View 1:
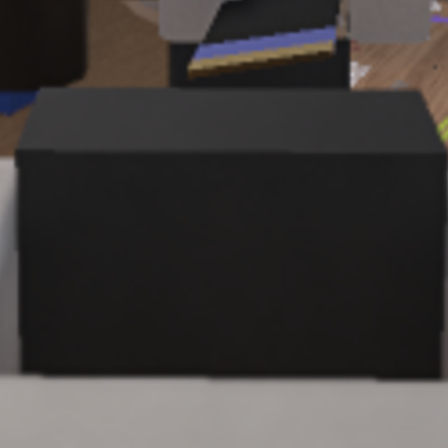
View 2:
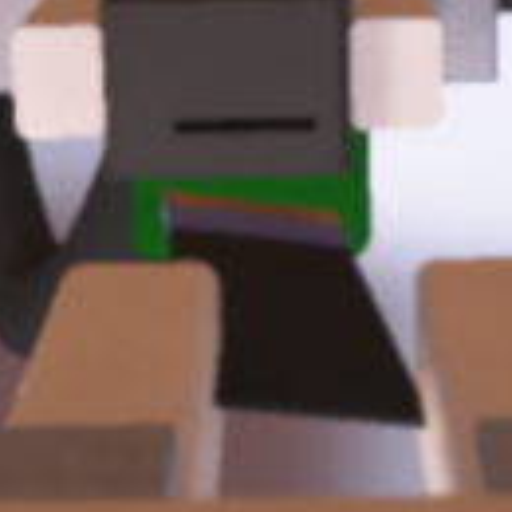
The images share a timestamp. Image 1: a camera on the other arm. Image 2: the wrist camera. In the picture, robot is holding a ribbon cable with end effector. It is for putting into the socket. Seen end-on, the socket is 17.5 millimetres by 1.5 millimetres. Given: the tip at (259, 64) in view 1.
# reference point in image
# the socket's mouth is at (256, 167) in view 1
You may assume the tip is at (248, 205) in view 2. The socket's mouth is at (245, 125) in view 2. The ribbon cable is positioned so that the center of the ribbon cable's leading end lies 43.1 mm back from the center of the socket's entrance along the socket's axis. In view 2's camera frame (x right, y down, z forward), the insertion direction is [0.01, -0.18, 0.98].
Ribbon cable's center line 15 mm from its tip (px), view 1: (270, 29)
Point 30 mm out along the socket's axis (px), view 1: (248, 62)
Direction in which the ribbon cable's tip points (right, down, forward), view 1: [-0.15, 0.17, -0.98]
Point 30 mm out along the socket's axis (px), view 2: (237, 202)
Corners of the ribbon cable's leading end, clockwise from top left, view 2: (163, 190), (334, 210), (332, 219), (161, 199)
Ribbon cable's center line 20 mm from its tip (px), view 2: (272, 281)
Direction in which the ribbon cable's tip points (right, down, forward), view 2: [-0.12, -0.17, 0.98]
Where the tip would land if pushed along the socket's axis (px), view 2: (257, 92)
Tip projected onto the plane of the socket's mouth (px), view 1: (274, 215)

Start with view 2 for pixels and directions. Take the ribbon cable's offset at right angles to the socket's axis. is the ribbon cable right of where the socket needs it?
yes

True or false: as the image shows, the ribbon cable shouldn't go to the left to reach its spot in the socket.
False

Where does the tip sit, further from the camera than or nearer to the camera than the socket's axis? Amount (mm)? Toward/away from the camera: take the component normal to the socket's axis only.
4.4 mm nearer

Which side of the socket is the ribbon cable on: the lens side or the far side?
the lens side

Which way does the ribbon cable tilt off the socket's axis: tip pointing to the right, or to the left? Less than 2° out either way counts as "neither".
Left

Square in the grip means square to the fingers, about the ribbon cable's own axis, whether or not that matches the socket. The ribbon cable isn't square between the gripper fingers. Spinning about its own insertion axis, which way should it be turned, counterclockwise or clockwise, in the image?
counterclockwise

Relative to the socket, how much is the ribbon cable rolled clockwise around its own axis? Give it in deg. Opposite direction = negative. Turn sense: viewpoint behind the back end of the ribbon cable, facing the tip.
+11

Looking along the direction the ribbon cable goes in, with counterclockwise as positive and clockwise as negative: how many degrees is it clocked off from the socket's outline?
-11°

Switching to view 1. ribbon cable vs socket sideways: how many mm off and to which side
1.2 mm, right
